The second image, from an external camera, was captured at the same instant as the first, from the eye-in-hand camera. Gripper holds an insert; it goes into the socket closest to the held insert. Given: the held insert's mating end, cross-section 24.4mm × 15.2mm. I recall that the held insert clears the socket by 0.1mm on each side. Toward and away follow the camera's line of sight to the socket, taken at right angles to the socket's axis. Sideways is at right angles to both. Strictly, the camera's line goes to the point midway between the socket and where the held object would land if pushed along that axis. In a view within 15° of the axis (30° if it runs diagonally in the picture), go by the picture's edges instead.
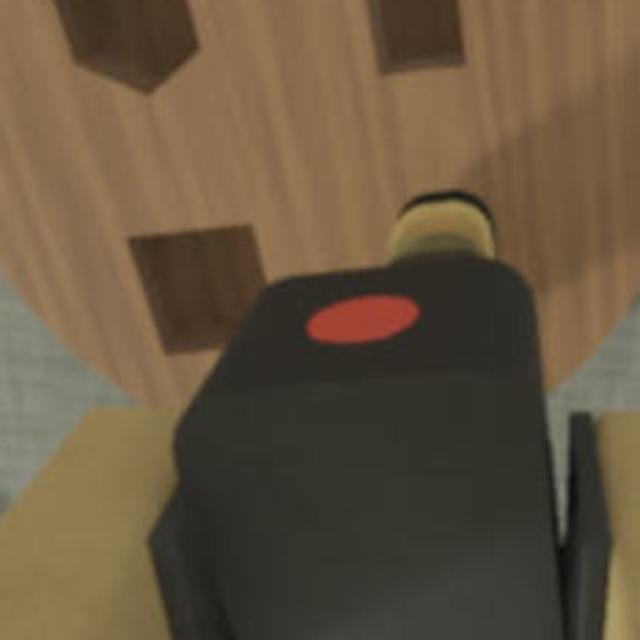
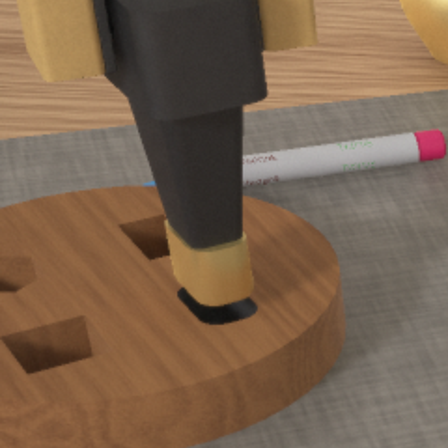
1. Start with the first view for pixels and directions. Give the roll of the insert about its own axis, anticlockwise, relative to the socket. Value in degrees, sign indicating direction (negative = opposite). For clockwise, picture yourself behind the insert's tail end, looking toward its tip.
0

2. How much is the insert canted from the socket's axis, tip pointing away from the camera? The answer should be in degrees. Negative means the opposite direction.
0

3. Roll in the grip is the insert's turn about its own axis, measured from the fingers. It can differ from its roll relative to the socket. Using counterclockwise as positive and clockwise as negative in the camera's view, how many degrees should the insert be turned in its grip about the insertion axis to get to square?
-7°

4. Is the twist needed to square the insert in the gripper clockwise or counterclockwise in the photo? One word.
clockwise

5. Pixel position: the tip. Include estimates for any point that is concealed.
(449, 277)

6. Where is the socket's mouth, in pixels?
(451, 266)

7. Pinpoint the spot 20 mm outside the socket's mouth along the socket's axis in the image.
(443, 312)

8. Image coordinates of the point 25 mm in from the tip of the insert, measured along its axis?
(438, 340)

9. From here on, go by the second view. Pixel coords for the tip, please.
(214, 283)

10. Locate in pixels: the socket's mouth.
(217, 301)

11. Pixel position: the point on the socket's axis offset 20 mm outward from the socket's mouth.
(206, 233)

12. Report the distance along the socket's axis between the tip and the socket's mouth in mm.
5.3 mm

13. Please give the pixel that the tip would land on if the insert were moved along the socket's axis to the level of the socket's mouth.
(217, 301)

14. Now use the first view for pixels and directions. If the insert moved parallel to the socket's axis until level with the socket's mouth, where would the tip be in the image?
(451, 266)
